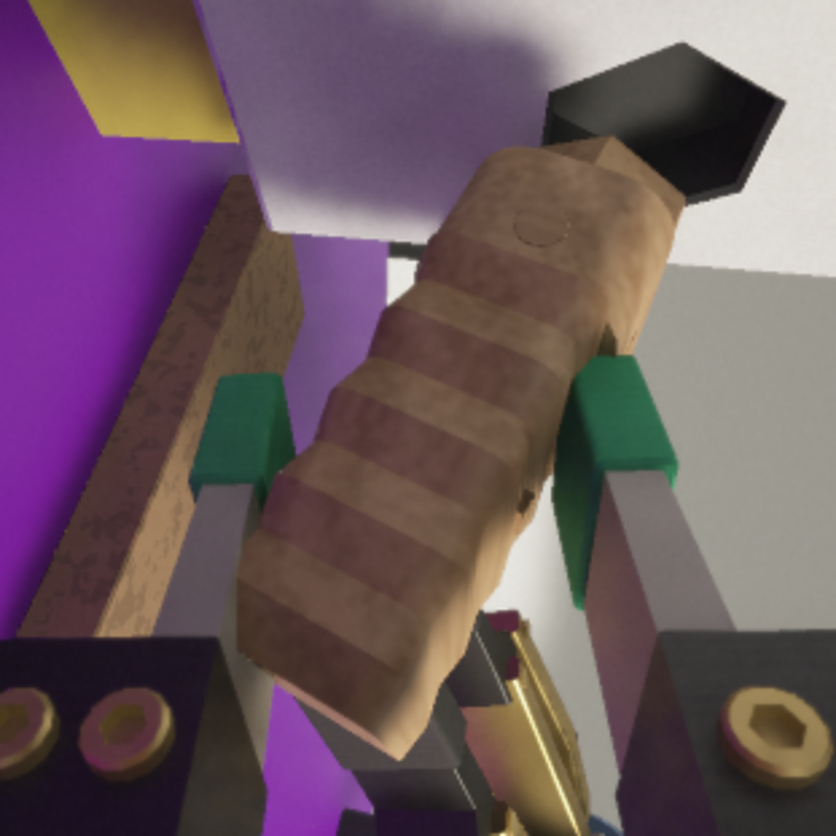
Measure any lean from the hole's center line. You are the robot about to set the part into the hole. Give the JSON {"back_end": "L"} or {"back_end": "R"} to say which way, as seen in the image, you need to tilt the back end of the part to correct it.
{"back_end": "R"}
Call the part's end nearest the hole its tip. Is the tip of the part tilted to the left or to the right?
The tip is tilted to the right.
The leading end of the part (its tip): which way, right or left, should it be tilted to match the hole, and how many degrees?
Left, 19°
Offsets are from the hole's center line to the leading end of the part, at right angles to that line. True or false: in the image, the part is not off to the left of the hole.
False
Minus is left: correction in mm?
5.6 mm
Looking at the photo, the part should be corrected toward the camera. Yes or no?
Yes
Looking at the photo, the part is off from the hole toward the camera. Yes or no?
No
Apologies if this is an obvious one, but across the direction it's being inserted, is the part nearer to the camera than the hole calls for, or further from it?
further
